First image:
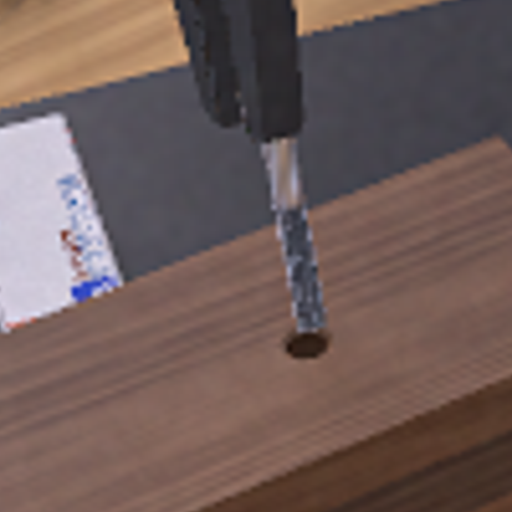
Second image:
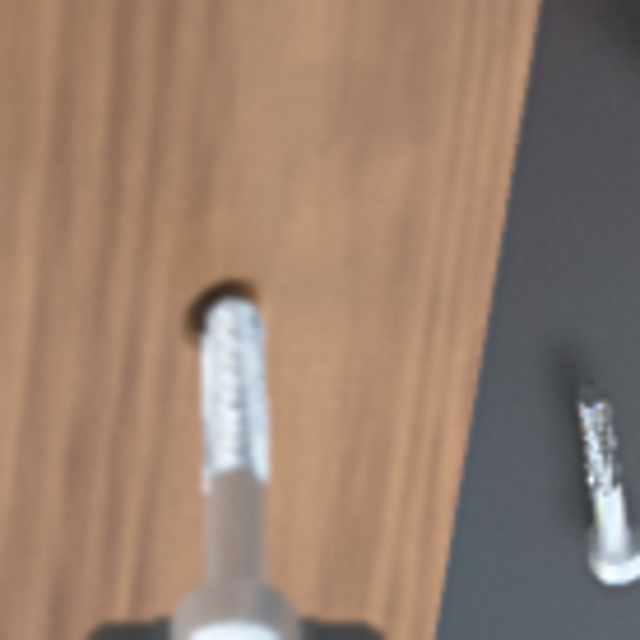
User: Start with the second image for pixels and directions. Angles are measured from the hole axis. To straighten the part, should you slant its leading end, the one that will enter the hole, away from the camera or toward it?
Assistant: toward
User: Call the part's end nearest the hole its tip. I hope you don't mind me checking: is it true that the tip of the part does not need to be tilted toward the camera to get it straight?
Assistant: No
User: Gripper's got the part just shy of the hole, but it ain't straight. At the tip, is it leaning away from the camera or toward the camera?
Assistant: Away
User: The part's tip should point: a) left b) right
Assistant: a
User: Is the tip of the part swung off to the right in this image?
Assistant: Yes.
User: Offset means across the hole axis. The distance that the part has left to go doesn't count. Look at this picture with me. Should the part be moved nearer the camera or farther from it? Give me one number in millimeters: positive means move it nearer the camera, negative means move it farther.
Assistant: -0.9 mm
